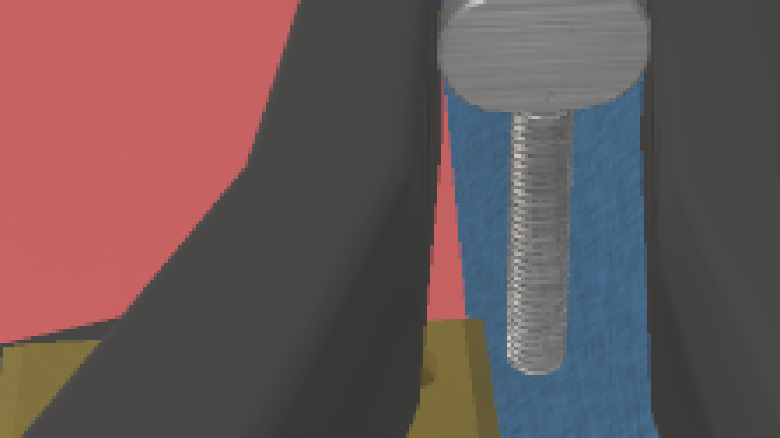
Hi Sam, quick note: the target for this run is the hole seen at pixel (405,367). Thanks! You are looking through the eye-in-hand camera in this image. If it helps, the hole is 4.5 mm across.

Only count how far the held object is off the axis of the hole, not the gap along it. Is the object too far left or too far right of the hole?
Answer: right

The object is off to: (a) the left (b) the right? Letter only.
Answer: b

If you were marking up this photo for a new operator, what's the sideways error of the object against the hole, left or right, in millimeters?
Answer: Right, 9 mm

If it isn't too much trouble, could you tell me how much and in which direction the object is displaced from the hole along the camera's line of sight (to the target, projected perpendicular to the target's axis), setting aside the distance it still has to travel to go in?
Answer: 1 mm away from the camera

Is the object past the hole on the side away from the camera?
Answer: Yes

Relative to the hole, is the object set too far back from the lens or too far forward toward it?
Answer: Too far back from the lens, 1 mm.
